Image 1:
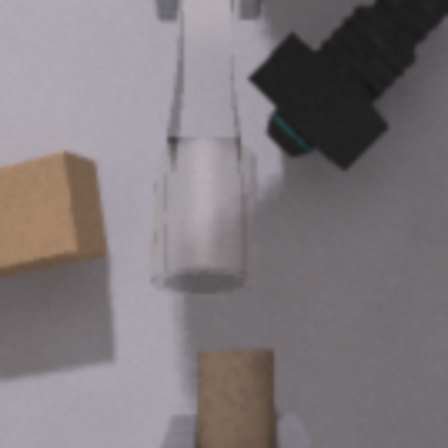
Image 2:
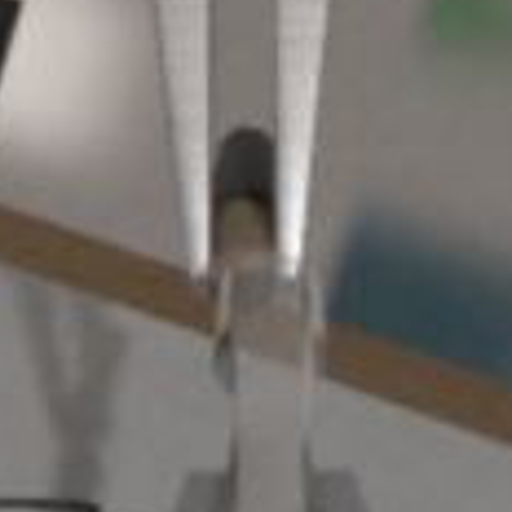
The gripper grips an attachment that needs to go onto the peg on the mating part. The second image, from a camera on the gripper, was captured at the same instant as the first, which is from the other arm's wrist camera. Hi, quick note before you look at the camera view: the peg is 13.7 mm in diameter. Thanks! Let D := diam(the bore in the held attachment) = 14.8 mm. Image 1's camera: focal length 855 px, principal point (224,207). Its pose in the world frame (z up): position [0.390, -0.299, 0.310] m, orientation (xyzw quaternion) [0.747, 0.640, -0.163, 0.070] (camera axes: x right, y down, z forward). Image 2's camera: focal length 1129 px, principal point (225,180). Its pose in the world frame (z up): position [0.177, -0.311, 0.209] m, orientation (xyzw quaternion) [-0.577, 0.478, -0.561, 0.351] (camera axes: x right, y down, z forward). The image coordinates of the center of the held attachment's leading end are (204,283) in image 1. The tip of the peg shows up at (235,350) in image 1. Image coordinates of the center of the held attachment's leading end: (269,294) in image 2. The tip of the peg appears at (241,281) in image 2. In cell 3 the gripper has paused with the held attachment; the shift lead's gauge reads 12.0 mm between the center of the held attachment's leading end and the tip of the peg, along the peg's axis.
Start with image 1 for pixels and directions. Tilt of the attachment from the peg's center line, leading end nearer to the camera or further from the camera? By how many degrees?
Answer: 10° nearer

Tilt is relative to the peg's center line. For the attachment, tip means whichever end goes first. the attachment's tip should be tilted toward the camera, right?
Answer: no
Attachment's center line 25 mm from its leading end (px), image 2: (270,363)
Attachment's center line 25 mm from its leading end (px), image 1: (205,155)
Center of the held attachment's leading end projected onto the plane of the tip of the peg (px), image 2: (269,277)
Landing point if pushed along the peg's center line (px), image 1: (204,350)

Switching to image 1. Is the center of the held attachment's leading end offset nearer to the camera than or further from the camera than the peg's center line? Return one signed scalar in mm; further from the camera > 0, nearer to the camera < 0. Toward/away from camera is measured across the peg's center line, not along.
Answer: -0.7

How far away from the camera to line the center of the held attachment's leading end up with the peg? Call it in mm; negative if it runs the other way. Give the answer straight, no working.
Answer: 0.7
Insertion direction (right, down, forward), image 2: [0.03, -0.19, 0.98]
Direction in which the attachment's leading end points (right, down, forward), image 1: [0.00, 0.94, -0.35]
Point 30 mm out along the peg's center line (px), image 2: (239,329)
